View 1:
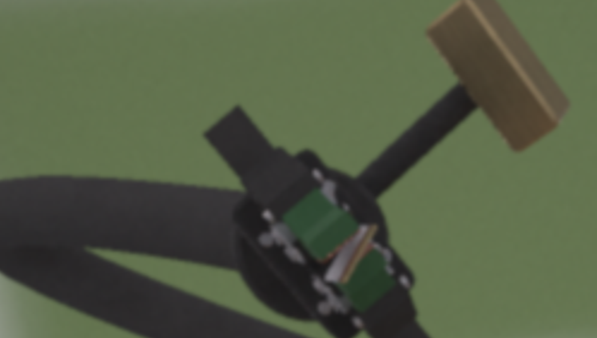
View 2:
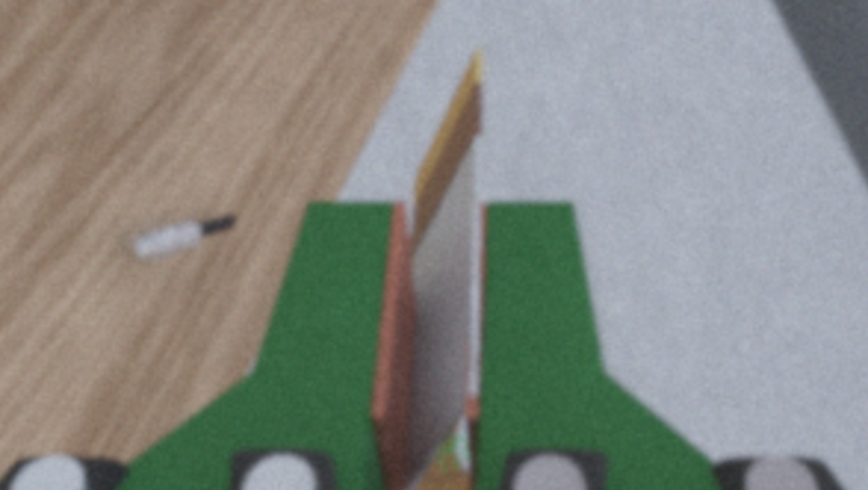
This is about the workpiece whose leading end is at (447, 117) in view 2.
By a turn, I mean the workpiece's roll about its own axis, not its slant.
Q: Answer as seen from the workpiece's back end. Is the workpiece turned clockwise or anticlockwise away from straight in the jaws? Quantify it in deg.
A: Clockwise, 20 degrees

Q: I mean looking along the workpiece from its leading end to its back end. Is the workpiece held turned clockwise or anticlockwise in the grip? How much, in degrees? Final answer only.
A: Anticlockwise, 20 degrees

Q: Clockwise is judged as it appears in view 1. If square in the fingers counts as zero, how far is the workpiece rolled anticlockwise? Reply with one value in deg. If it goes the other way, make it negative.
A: 20

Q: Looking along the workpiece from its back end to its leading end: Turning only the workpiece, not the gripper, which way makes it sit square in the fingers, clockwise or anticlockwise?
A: Anticlockwise
